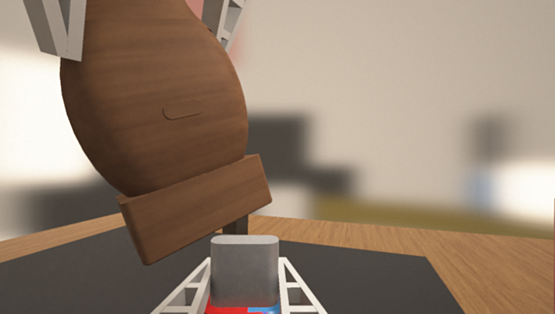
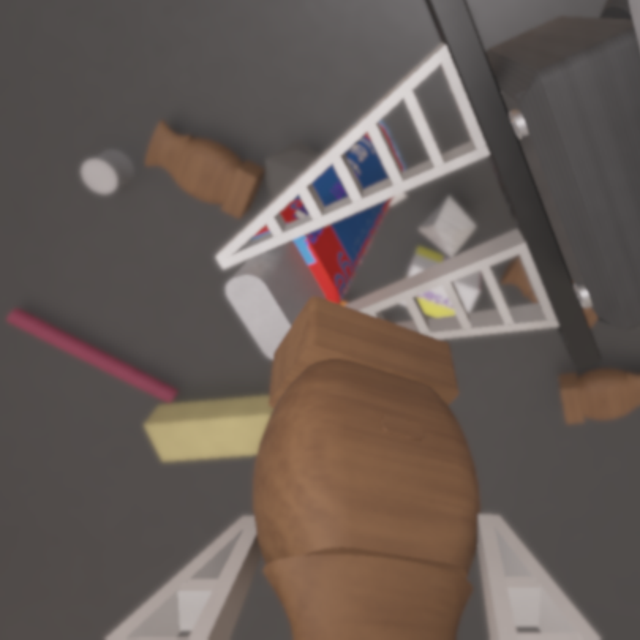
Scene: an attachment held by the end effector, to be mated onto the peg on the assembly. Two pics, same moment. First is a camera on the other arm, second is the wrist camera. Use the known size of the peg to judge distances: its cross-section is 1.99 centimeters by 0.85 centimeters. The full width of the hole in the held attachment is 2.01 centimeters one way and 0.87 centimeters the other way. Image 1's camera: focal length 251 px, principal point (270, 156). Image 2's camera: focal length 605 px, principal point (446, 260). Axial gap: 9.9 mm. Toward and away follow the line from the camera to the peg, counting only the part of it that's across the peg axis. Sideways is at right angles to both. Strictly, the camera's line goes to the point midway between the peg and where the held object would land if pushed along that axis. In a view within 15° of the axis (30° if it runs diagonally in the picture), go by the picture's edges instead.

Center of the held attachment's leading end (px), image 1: (205, 222)
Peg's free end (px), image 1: (245, 239)
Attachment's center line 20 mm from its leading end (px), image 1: (175, 132)
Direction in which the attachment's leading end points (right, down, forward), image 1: [0.27, 0.95, 0.13]
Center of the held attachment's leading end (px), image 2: (363, 348)
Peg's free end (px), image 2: (264, 319)
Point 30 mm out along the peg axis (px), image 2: (189, 428)
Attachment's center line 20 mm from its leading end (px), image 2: (368, 447)
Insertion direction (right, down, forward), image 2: [0.11, -0.46, 0.88]
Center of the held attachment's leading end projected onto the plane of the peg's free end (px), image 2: (375, 317)
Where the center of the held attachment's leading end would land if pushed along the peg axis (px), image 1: (204, 269)

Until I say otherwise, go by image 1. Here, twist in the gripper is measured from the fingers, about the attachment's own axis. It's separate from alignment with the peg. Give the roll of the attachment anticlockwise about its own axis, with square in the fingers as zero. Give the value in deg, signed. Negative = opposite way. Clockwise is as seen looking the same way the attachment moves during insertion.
-31

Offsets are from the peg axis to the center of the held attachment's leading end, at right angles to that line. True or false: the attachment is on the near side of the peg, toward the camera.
True

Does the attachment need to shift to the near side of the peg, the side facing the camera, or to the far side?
far

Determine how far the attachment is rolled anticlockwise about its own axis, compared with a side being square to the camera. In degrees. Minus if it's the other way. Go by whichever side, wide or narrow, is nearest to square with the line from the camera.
15

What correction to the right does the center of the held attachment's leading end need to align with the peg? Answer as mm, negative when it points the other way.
10

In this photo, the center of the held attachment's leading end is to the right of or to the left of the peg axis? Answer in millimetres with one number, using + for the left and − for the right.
10

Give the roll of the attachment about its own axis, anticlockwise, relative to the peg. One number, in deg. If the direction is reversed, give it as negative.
34

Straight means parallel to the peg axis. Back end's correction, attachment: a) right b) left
a

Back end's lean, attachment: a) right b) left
b

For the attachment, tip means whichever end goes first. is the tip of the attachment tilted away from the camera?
yes

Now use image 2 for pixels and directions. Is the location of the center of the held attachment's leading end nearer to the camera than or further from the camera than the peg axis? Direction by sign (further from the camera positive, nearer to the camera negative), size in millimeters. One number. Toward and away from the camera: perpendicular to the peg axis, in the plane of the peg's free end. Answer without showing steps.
-12

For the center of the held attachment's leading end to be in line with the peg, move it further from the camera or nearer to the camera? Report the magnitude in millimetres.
12 mm further
